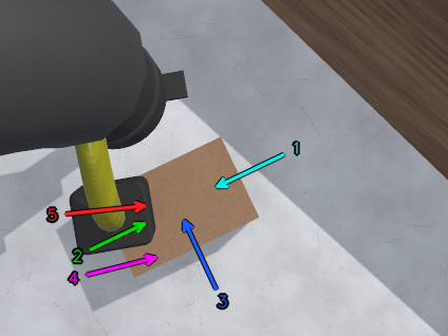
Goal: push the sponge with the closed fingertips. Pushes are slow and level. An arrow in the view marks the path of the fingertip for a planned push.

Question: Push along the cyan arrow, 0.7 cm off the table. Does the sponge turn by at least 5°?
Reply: No.
